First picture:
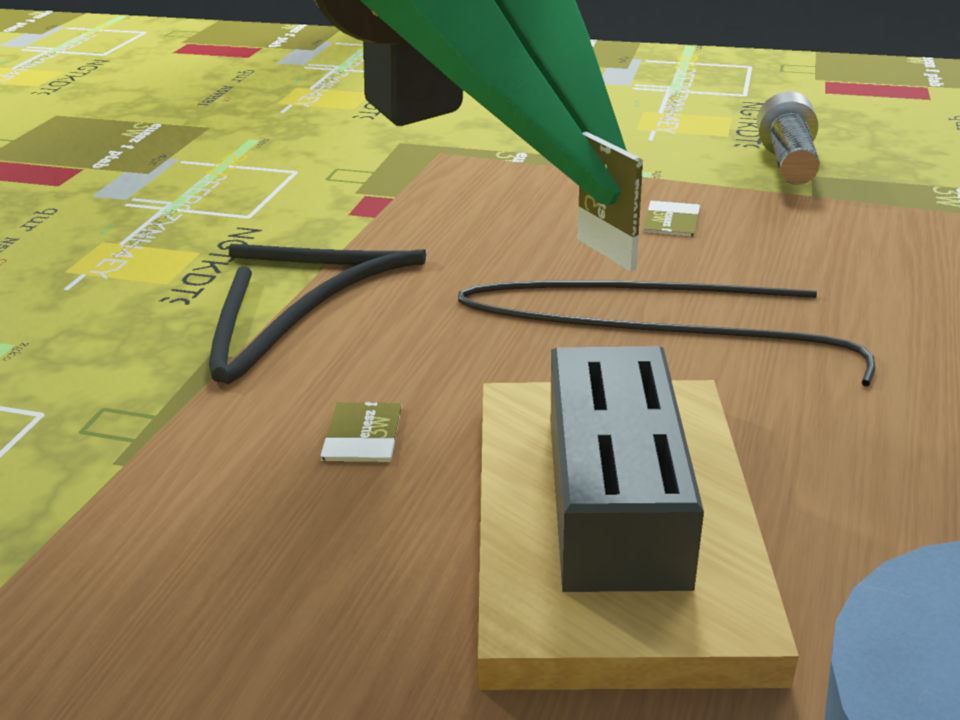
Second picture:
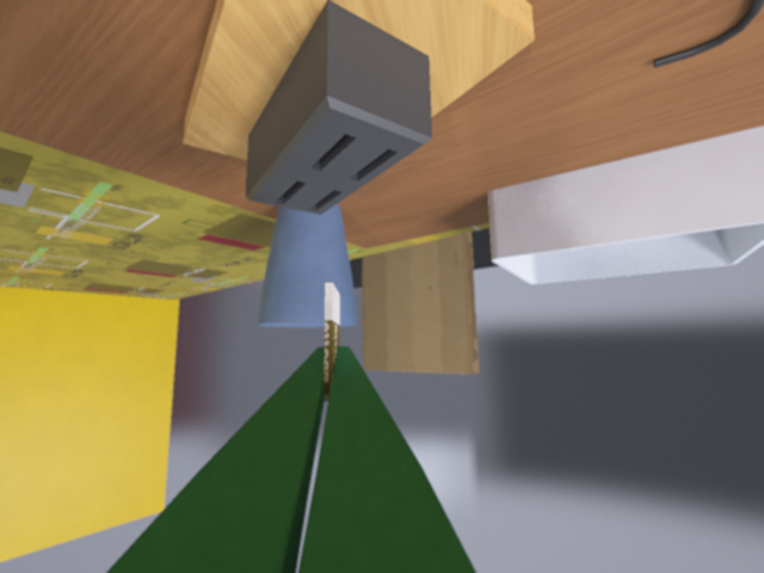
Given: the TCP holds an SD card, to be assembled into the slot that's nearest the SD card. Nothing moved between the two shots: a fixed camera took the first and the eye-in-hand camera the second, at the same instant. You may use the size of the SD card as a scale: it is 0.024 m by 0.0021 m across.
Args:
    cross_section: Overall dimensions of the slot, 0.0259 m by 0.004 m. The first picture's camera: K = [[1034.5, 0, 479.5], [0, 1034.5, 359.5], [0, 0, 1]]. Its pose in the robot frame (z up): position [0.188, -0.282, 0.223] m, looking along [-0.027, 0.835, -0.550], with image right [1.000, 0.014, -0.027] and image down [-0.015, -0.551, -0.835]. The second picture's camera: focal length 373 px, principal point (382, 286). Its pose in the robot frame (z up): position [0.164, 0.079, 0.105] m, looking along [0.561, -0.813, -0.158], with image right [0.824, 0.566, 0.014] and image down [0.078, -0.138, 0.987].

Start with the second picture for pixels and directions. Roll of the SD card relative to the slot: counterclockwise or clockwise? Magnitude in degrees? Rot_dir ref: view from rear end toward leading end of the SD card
Counterclockwise, 33 deg
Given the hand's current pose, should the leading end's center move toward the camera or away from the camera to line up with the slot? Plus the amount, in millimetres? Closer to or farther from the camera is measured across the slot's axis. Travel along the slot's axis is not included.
Toward, 0.4 mm
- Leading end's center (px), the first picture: (606, 254)
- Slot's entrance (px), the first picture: (597, 385)
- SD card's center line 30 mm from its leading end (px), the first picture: (610, 153)
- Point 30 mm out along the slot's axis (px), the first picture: (601, 299)
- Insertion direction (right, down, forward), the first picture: [0.03, 0.83, 0.55]
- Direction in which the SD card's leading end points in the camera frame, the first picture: [0.03, 0.84, 0.55]
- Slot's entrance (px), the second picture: (331, 154)
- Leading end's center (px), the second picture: (333, 289)
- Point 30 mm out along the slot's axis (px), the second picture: (330, 243)
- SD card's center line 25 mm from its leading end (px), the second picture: (332, 371)
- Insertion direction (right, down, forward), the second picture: [-0.01, -0.99, 0.16]
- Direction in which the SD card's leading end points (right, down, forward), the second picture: [-0.02, -0.99, 0.16]
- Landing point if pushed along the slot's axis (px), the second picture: (334, 155)
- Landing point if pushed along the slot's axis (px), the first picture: (600, 385)
